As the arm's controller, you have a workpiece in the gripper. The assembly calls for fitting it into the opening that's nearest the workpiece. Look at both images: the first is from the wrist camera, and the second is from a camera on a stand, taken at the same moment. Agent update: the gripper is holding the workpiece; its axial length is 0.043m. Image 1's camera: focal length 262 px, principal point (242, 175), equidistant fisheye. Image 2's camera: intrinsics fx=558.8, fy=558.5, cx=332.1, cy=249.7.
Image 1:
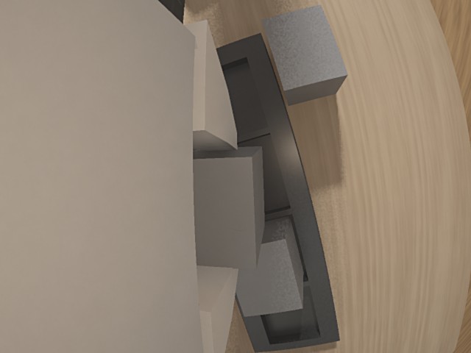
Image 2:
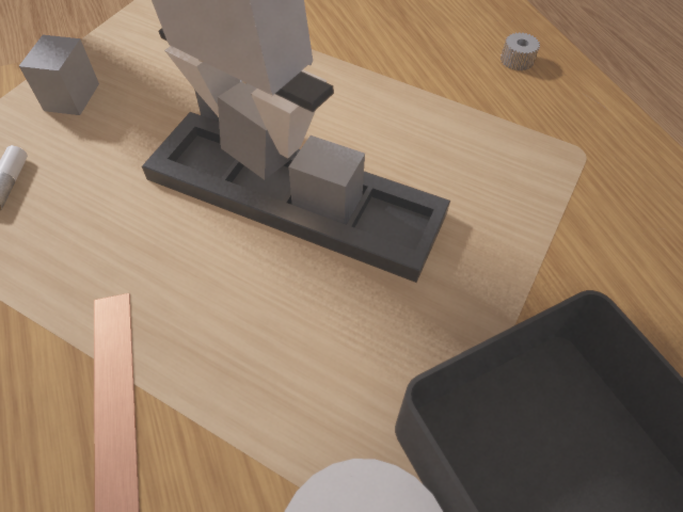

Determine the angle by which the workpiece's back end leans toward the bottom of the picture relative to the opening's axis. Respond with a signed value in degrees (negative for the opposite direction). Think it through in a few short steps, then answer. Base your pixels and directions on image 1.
Leading end at (231, 187)
30 mm back along its center line: (217, 205)
If it were straight, that would be at (211, 198)
The difference has a component of 6.9 px toward the bottom of the picture
At about 2.59 px/mm, that's 6.9 / 2.59 = 2.7 mm
Its back end leans asin(2.7 / 30) = 5° that way, so its leading end points toward the top of the picture
Final answer: 5
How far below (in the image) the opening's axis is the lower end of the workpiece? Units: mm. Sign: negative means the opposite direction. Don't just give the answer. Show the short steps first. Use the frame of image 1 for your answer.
Leading end at (231, 187), opening at (250, 179)
Gap along the axis ≈ 24.6 mm
Pushed straight in, it lands at (242, 181)
Its miss has a component of 2.3 px toward the bottom of the picture
Scale that way ≈ 1.73 px/mm
Offset = 2.3 / 1.73 = 1.3 mm
Final answer: 1.3
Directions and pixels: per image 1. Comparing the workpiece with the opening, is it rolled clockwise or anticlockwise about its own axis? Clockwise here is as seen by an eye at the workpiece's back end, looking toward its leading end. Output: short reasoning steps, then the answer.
Across its leading end, its midline runs from (201, 187) to (263, 186)
Matched to the opening, that would run from (202, 195) to (262, 179)
So it's rolled about 14° clockwise
Final answer: Clockwise
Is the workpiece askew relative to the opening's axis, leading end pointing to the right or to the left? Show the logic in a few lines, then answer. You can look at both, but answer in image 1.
Leading end at (231, 187)
30 mm back along its center line: (217, 205)
If it were straight, that would be at (211, 198)
The difference has a component of 5.4 px to the right
At about 2.51 px/mm, that's 5.4 / 2.51 = 2.2 mm
Its back end leans asin(2.2 / 30) = 4° that way, so its leading end points to the left
Final answer: Left
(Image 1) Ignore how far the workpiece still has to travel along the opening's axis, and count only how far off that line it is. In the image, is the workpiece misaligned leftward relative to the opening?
Yes
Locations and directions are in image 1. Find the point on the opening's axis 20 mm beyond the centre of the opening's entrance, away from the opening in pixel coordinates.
(242, 183)
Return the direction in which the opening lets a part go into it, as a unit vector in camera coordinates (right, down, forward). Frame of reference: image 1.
[0.22, -0.10, 0.97]
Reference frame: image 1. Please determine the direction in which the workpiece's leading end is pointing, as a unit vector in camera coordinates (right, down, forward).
[0.15, -0.19, 0.97]
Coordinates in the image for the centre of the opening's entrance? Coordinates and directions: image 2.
(265, 172)
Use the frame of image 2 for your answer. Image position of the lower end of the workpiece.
(258, 151)
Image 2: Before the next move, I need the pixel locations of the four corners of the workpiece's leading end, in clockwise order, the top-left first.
(220, 148), (253, 125), (296, 155), (264, 180)
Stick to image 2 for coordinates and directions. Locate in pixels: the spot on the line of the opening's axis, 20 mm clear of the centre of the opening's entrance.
(262, 152)
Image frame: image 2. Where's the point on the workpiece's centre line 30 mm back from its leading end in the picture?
(259, 117)
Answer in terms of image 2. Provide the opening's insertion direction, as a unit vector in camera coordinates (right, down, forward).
[0.00, 0.56, 0.83]
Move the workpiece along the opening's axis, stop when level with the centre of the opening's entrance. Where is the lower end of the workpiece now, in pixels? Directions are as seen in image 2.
(262, 176)
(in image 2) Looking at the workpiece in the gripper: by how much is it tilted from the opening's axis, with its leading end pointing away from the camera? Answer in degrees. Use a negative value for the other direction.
1
